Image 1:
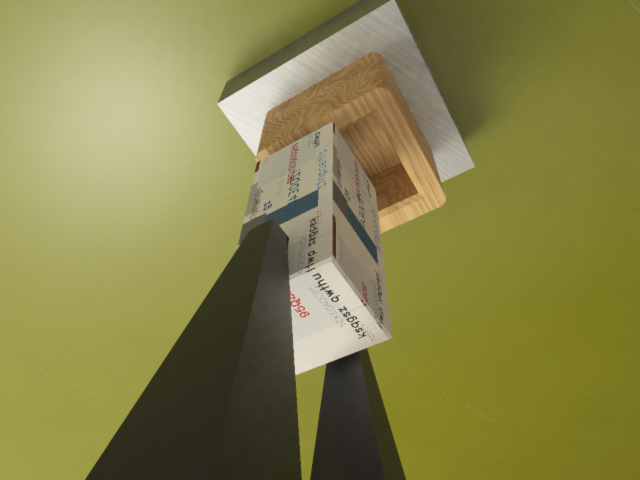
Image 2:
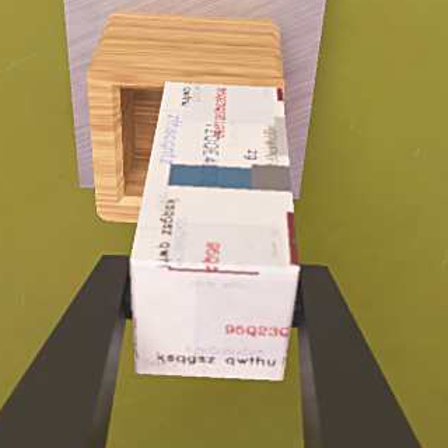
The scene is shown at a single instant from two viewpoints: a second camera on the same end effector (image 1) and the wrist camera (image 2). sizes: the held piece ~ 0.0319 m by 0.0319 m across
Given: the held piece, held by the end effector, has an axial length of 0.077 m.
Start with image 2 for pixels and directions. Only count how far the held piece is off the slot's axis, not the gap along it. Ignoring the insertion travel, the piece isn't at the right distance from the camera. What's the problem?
It's too close to the camera.
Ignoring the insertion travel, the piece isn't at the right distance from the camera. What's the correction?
Move it farther from the camera.
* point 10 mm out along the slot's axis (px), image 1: (353, 193)
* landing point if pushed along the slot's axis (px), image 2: (221, 126)
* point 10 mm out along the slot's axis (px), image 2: (182, 169)
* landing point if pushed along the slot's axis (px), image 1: (317, 169)
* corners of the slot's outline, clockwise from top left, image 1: (283, 163), (374, 116), (419, 195), (334, 235)
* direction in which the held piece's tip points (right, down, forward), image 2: [0.02, -0.60, 0.80]
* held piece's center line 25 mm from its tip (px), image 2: (219, 182)
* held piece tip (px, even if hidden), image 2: (221, 134)
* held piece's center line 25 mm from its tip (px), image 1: (315, 212)
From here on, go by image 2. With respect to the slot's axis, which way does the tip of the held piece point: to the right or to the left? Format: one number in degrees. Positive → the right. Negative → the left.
0
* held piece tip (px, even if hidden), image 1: (317, 175)
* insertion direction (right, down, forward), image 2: [0.02, -0.60, 0.80]
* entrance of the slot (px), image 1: (352, 180)
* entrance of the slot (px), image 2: (184, 151)
